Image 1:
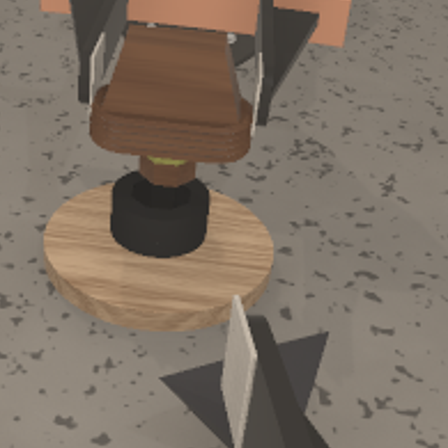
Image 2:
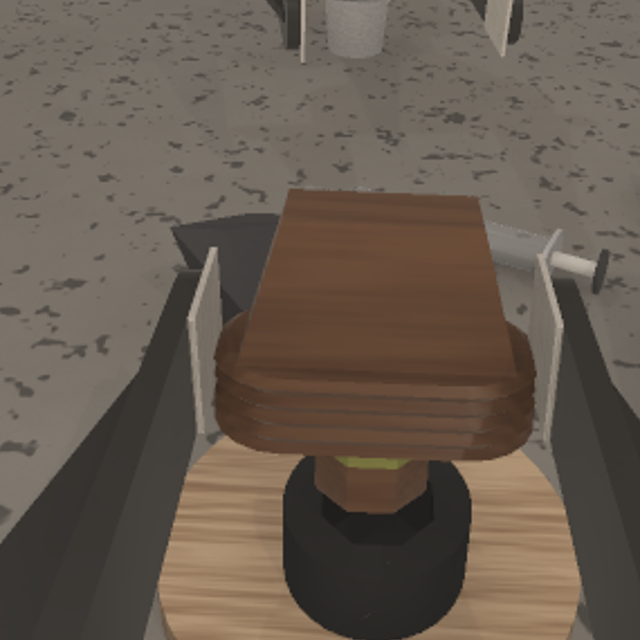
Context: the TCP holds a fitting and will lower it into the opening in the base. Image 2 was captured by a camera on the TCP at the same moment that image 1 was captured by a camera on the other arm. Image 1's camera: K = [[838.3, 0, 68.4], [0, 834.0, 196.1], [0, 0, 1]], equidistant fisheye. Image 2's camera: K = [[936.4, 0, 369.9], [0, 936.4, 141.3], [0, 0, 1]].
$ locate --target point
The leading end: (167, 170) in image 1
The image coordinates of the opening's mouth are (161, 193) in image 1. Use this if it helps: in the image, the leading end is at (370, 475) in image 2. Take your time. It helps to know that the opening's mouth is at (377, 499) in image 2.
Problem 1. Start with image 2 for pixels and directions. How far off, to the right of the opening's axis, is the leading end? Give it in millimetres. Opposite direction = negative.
-1.5

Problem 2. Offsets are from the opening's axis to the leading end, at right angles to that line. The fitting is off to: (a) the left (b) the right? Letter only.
a

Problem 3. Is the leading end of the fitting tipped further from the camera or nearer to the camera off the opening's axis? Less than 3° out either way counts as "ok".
Nearer

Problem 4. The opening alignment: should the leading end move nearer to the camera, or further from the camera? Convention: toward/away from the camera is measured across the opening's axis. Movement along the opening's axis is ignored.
Further

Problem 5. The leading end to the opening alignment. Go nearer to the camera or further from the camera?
Further
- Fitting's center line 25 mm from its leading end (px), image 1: (172, 109)
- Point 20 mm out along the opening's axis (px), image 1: (165, 142)
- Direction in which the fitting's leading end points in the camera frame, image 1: [0.01, 0.78, 0.62]
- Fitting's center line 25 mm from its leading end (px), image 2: (376, 353)
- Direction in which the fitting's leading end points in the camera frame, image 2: [-0.04, 0.94, 0.33]
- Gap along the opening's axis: 8.1 mm
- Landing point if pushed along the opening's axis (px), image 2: (368, 509)
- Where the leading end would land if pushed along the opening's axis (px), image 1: (166, 189)

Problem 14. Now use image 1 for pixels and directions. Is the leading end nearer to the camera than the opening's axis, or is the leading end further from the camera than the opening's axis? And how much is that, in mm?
Further, 2.3 mm

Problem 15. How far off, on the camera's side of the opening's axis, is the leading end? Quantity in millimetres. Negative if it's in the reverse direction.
-2.3

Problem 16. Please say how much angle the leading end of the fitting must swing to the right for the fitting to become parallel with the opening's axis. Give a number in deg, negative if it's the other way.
0
